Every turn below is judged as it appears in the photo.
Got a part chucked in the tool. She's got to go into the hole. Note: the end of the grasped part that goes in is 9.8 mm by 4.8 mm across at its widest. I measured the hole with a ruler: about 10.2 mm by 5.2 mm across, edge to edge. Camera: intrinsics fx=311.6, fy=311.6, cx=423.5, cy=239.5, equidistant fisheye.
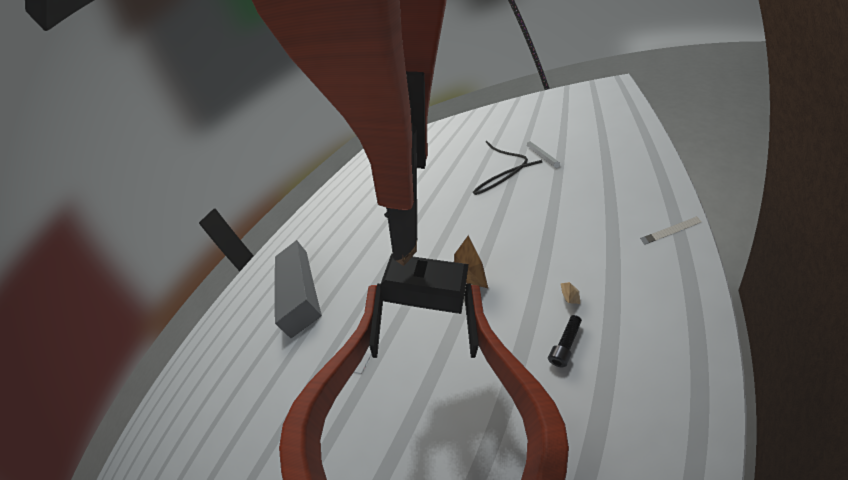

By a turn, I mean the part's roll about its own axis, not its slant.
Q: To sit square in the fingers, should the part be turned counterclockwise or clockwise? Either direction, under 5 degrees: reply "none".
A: Counterclockwise
